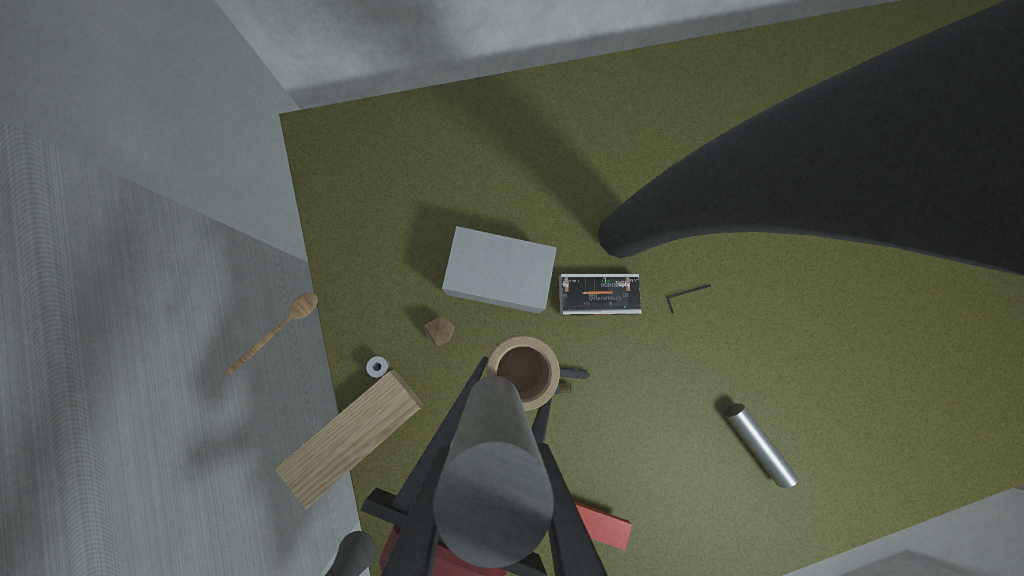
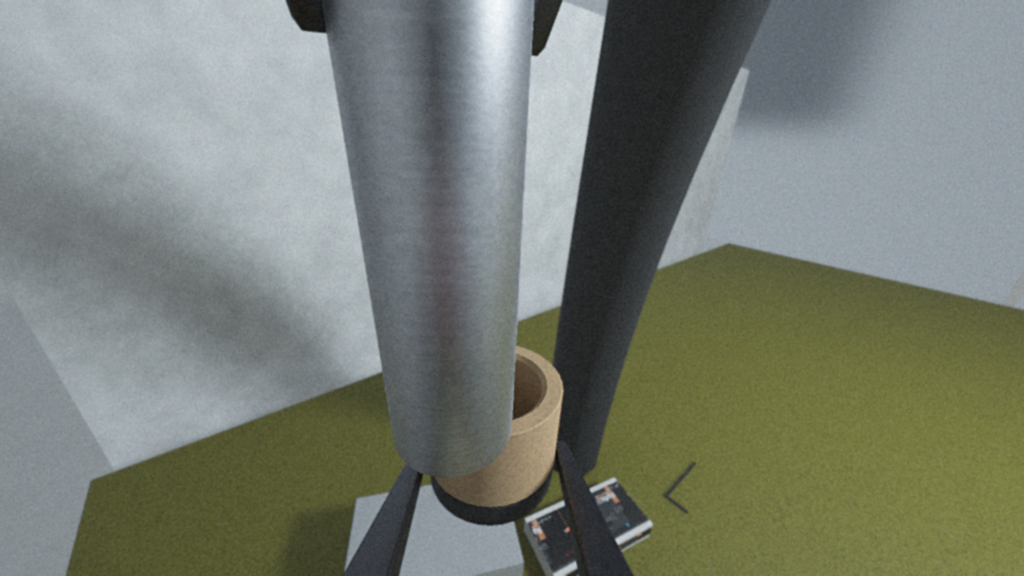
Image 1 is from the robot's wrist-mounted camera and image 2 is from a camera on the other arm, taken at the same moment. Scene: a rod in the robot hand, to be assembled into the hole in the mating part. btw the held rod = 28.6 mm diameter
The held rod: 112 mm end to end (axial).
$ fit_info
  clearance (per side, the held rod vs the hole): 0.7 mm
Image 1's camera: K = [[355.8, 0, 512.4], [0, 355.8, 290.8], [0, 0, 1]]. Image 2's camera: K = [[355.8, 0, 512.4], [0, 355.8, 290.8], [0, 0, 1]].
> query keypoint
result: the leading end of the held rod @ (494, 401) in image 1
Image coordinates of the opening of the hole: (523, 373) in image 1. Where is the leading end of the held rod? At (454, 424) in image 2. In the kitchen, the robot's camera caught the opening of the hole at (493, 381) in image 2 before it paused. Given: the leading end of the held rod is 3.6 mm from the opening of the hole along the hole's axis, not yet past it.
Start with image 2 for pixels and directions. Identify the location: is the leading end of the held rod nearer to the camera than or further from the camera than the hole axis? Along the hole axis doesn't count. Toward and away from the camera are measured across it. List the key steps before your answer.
Tip at (454, 424), hole at (493, 381)
Gap along the axis ≈ 3.6 mm
Pushed straight in, it lands at (454, 434)
Its miss has a component of 51.3 px nearer to the camera
Scale that way ≈ 2.6 px/mm
Offset = 51.3 / 2.6 = 19.7 mm
Final answer: Nearer
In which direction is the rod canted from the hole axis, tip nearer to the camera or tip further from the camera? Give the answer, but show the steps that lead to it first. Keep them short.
Tip at (454, 424)
50 mm back along its center line: (444, 228)
If it were straight, that would be at (445, 226)
The difference has a component of 2.2 px nearer to the camera
At about 1.54 px/mm, that's 2.2 / 1.54 = 1.4 mm
Its tail end leans asin(1.4 / 50) = 2° that way, so its tip points further from the camera
Final answer: Further
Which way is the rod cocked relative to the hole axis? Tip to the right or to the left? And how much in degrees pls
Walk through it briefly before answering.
Tip at (454, 424)
50 mm back along its center line: (444, 228)
If it were straight, that would be at (445, 226)
The difference has a component of 0.9 px to the left
At about 5.5 px/mm, that's 0.9 / 5.5 = 0.2 mm
Its tail end leans asin(0.2 / 50) = 0° that way
Final answer: 0 degrees
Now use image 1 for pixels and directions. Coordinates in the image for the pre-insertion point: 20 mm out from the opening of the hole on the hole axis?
(526, 377)
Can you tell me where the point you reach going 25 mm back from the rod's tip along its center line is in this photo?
(494, 413)
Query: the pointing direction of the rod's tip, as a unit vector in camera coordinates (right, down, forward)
[-0.05, 0.09, 0.99]
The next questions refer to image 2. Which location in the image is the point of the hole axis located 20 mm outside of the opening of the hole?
(494, 325)
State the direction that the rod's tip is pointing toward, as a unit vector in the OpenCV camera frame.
[-0.04, 0.89, 0.46]
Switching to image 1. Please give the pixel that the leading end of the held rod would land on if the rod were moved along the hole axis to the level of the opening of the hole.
(493, 400)
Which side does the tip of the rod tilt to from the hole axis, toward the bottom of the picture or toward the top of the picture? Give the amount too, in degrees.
1 degree up
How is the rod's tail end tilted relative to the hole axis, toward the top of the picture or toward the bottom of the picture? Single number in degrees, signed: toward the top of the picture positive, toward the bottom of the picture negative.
-1
